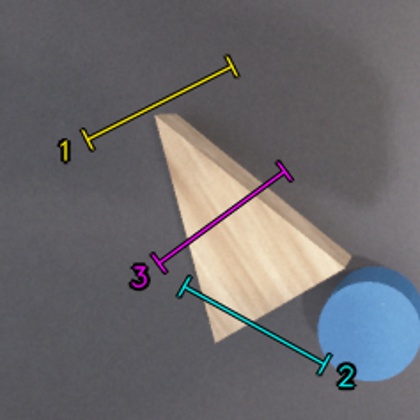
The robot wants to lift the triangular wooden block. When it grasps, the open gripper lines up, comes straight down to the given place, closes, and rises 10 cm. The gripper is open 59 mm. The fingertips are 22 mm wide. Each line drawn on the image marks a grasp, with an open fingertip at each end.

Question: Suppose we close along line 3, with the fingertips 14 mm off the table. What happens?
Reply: It's held firmly, and lifts cleanly.
